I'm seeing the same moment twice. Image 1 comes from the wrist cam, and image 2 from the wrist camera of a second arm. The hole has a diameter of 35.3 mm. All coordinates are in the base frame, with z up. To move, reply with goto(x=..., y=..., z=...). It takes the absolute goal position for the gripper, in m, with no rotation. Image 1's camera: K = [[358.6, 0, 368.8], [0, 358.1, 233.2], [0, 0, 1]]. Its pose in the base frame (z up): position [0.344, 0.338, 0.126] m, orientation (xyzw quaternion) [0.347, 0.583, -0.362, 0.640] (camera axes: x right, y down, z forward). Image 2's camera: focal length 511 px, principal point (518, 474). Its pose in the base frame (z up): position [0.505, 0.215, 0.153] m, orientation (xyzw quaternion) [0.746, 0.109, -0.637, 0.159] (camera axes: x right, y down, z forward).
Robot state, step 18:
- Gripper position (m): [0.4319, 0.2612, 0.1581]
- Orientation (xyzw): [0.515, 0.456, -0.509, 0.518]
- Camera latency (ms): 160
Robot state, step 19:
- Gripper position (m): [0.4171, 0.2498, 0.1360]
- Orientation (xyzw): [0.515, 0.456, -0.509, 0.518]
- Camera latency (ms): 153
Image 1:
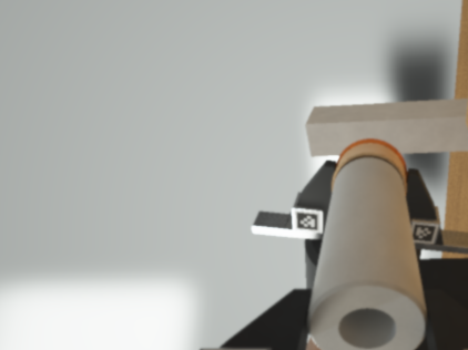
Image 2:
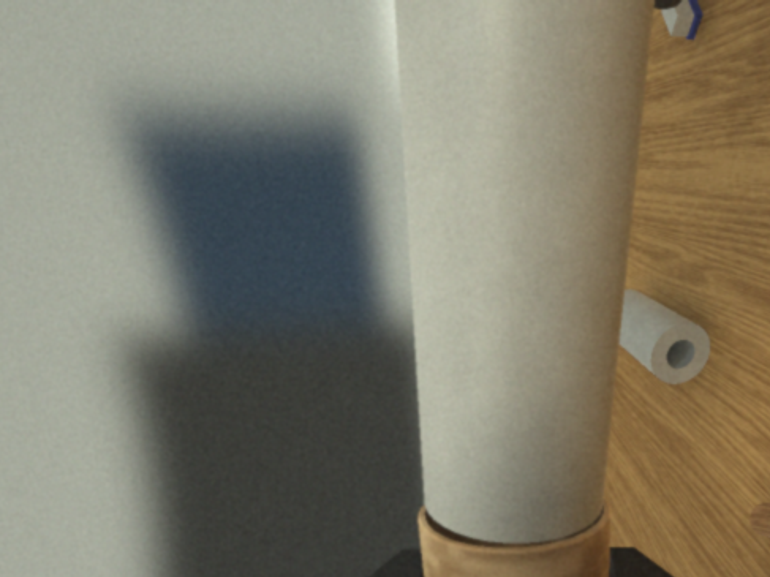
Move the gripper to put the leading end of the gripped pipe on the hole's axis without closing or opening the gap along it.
goto(x=0.4171, y=0.2498, z=0.1360)
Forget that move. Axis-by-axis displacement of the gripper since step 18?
[-0.0148, -0.0114, -0.0221]
